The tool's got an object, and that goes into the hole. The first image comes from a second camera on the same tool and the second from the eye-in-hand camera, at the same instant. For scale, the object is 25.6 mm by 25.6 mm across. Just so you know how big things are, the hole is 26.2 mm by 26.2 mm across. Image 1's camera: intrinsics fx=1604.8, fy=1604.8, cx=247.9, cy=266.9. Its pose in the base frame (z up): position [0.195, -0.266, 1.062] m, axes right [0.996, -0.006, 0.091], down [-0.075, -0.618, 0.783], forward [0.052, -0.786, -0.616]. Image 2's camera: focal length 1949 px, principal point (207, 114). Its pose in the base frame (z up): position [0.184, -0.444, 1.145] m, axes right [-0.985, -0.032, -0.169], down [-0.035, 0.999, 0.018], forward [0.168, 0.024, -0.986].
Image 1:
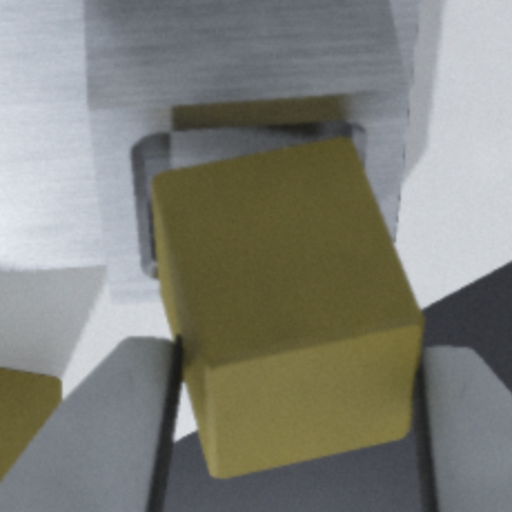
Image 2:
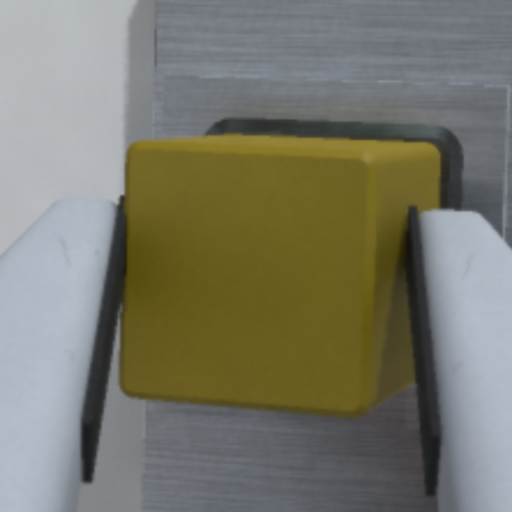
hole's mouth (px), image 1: (249, 204)
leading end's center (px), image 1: (251, 216)
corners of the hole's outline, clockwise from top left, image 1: (141, 142), (355, 127), (346, 260), (153, 274)
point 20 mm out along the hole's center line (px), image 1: (264, 330)
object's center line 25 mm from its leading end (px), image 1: (304, 373)
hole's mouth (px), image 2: (327, 251)
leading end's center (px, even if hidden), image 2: (324, 253)
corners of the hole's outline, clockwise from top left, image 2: (215, 130), (449, 139), (441, 375), (208, 361)
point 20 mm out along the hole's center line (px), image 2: (306, 269)
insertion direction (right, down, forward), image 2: [0.17, -0.02, 0.99]
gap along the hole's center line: 2 mm
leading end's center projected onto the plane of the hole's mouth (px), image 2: (326, 251)
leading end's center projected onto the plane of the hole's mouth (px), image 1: (250, 204)
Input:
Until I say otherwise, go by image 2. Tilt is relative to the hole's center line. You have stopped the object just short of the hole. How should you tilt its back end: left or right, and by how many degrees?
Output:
Right, 9.2°
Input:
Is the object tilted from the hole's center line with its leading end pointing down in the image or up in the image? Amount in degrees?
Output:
down, 0.3°
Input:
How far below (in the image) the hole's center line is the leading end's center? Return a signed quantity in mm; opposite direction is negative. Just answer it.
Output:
0
